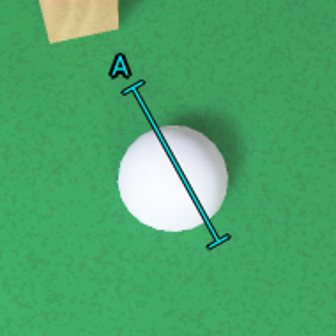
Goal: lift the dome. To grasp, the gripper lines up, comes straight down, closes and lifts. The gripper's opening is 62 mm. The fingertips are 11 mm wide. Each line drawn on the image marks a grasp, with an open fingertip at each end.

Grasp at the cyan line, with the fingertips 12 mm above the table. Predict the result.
It slips out of the fingers as they lift.
